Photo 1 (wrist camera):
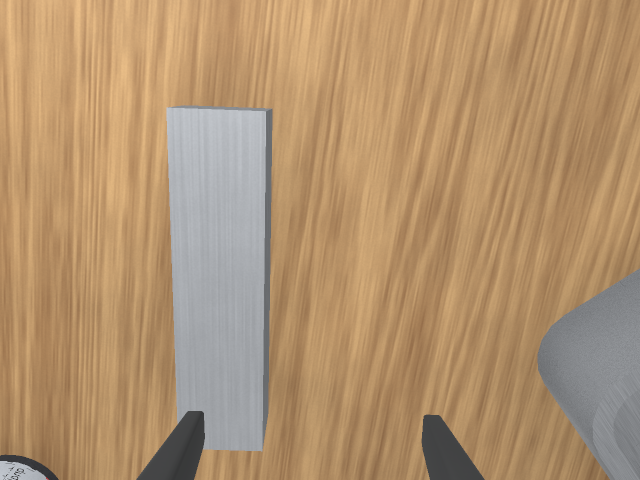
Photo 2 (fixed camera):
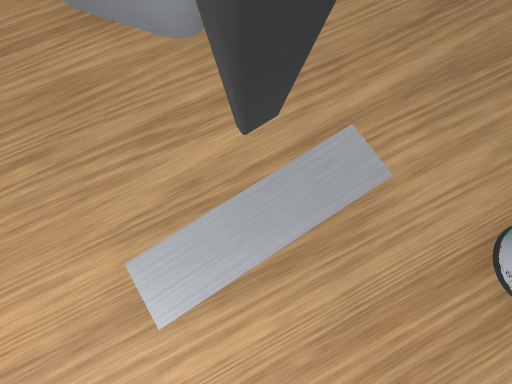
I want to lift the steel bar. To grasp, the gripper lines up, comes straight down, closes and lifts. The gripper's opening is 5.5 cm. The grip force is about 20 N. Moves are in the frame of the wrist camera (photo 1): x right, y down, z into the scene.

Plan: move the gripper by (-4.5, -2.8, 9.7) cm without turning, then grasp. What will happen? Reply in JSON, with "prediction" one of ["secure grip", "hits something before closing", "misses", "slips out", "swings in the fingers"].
{"prediction": "secure grip"}

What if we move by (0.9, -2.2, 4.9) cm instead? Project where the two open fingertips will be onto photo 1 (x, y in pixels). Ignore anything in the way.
(262, 314) and (423, 317)
